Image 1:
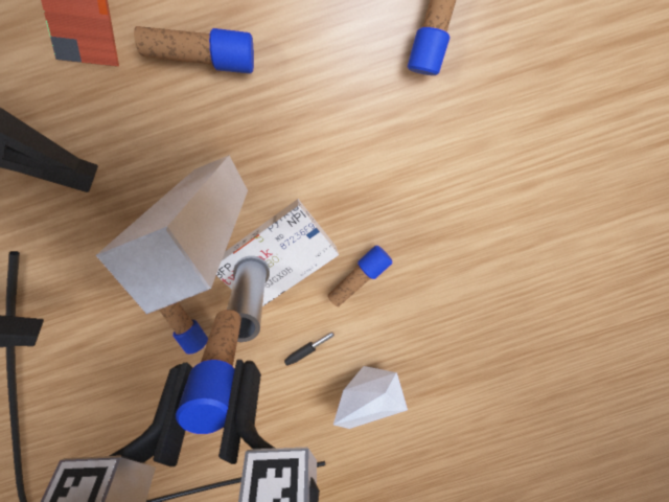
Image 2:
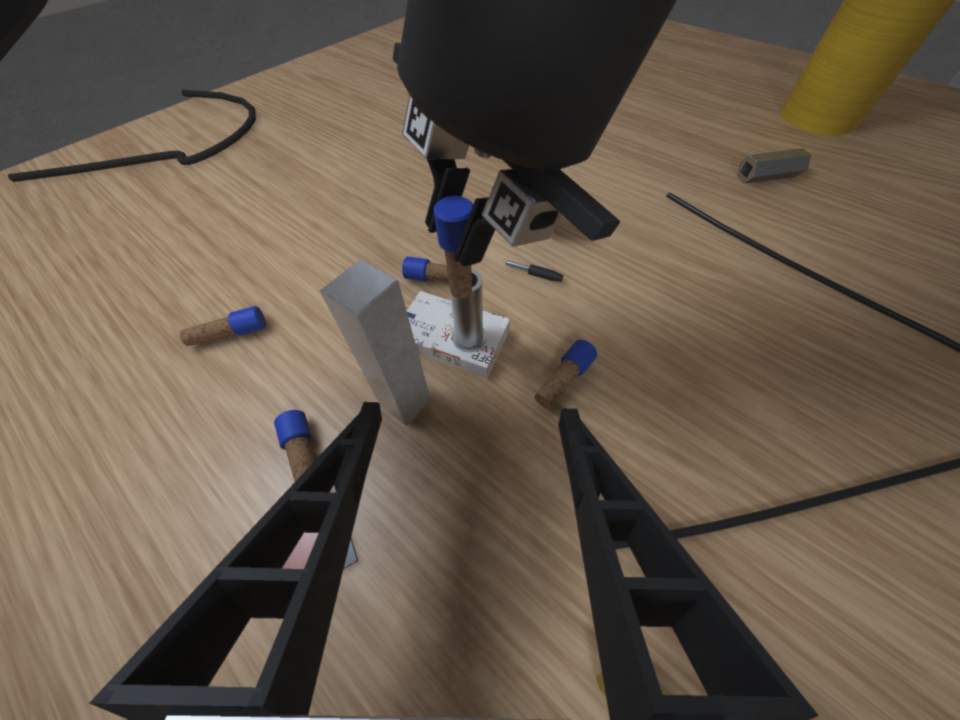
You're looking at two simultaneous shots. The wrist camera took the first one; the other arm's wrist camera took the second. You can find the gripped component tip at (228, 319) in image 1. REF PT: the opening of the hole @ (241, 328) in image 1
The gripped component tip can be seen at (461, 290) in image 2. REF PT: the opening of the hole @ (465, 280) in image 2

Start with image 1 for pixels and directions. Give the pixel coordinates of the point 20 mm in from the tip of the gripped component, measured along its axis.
(219, 354)

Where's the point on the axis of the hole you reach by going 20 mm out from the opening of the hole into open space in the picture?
(234, 363)

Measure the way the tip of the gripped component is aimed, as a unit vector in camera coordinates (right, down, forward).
[-0.14, -0.44, 0.89]

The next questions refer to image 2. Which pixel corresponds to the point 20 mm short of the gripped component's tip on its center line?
(458, 258)

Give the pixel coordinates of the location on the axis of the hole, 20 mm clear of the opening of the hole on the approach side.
(463, 247)

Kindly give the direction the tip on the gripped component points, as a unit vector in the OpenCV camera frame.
[0.02, 0.54, 0.84]

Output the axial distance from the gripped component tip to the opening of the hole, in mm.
0.2 mm

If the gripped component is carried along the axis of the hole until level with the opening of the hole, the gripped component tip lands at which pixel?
(461, 290)

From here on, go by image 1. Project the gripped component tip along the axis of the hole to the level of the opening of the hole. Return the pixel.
(228, 319)

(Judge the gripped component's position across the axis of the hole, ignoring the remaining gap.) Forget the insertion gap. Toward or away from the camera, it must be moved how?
Away from the camera

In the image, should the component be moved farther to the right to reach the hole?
Yes

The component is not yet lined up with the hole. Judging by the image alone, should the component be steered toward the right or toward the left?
Toward the right

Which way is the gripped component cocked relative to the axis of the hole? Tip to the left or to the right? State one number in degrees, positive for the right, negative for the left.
0.0

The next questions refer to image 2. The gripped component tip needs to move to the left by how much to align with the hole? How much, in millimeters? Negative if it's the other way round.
-2.6

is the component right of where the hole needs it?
no
